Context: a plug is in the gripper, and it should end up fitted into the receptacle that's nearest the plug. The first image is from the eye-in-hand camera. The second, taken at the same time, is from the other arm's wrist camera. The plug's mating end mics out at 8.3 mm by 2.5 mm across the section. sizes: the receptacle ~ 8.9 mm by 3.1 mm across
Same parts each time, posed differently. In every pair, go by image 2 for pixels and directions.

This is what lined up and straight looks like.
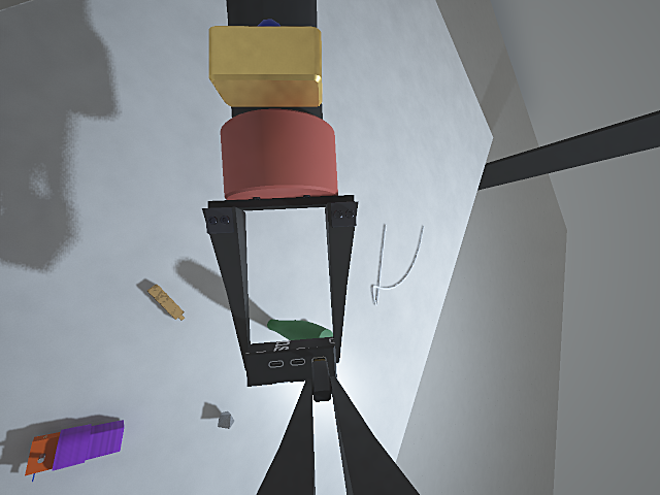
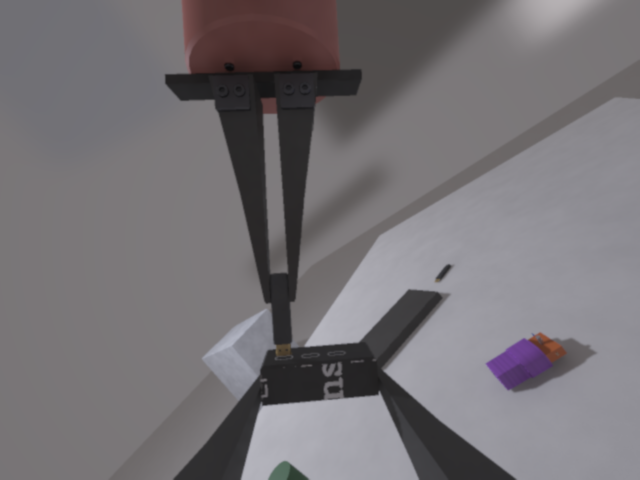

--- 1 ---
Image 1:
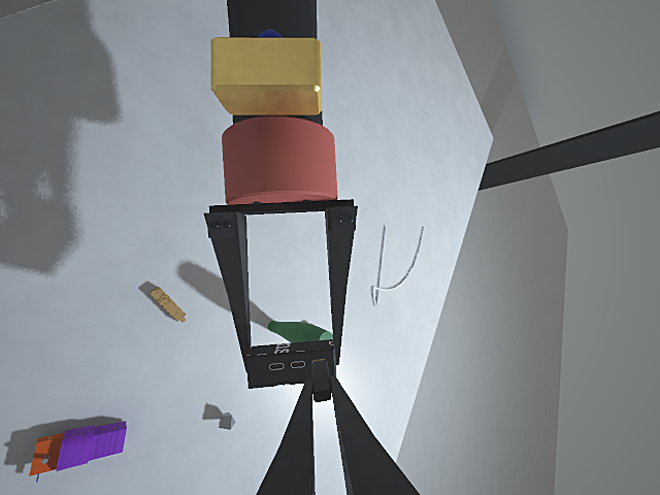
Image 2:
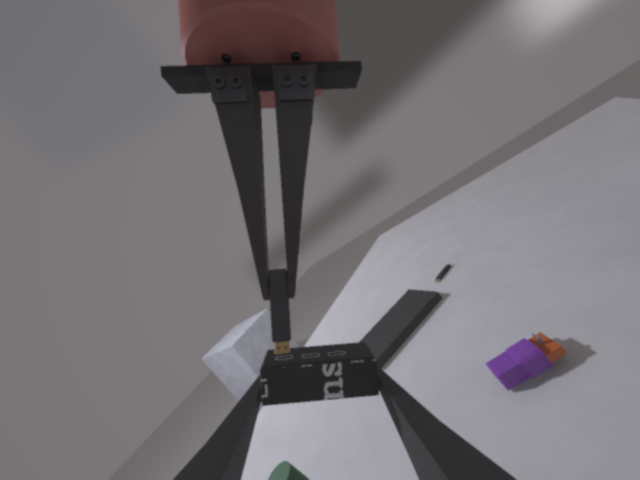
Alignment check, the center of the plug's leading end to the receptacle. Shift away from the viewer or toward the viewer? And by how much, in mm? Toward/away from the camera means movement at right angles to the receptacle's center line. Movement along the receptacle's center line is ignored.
away, 2.7 mm

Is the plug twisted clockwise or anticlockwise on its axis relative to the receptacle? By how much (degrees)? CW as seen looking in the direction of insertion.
anticlockwise, 4.5°
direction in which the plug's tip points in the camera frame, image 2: [0.06, 1.00, 0.00]
